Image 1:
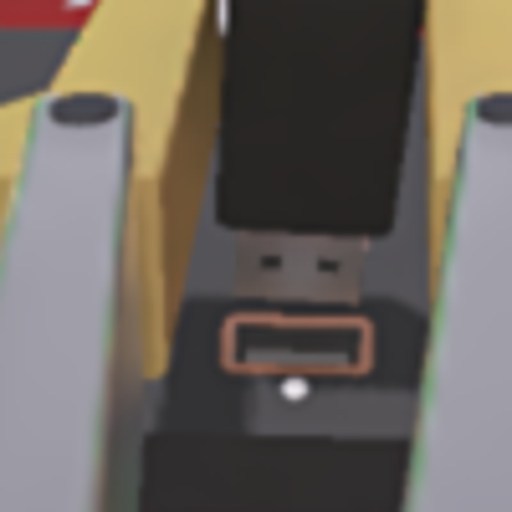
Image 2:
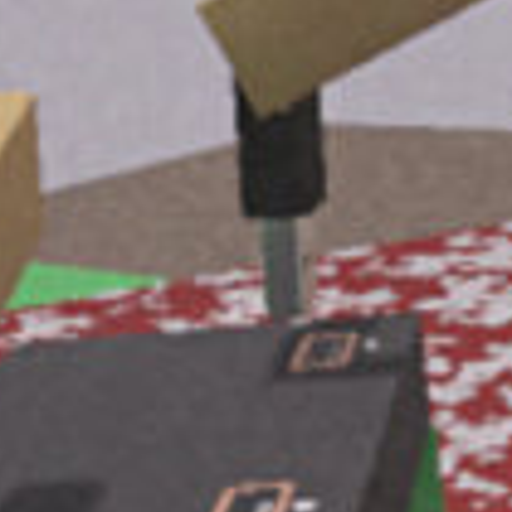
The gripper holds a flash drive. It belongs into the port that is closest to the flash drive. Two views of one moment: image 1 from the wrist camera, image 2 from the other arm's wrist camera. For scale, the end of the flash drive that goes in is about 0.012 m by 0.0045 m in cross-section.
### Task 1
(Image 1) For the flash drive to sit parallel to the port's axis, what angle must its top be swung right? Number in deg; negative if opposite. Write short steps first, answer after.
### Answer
Bottom at (296, 281)
30 mm back along its center line: (318, 66)
If it were straight, that would be at (297, 56)
The difference has a component of 21.5 px right
At about 11.87 px/mm, that's 21.5 / 11.87 = 1.8 mm
Its top leans asin(1.8 / 30) = 3° that way, so its bottom points left
Final answer: -3
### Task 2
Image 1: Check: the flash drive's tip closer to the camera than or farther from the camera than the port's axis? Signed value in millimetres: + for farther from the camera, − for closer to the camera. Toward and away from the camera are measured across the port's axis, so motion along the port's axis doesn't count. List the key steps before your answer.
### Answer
Image 1: bottom at (296, 281), port at (297, 344)
Image 2: bottom at (292, 310), port at (325, 350)
Let g be the gap along the axis, d the offset away from image 1's camera, and s the offset to the right in image 1
s ≈ -0.1 mm
In image 1 it looks 5.8 mm out along the axis: 0.6 g + 0.8 d = 5.8
In image 2 it looks 5.2 mm out along the axis: 0.96 g + 0.03 d + 0.27 s = 5.2
Solving: g = 5.3 mm, d = 3.2 mm
Final answer: 3.2
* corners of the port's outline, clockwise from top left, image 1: (234, 323), (362, 326), (361, 367), (230, 364)
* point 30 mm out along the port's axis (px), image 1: (297, 128)
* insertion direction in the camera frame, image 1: [-0.03, 0.75, 0.66]
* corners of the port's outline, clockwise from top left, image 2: (312, 337), (351, 334), (338, 364), (297, 367)
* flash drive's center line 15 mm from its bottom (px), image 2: (284, 184)
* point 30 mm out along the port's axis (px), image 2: (297, 101)
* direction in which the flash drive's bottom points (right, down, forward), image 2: [0.06, 1.00, 0.07]
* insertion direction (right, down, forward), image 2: [0.10, 0.99, 0.12]
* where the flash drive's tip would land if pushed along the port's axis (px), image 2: (297, 353)
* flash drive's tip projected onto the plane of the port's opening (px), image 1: (296, 316)
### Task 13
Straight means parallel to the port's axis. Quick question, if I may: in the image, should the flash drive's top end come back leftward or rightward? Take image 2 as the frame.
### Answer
It should come back 3° leftward.
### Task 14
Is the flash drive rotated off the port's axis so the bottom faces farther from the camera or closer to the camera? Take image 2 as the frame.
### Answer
closer
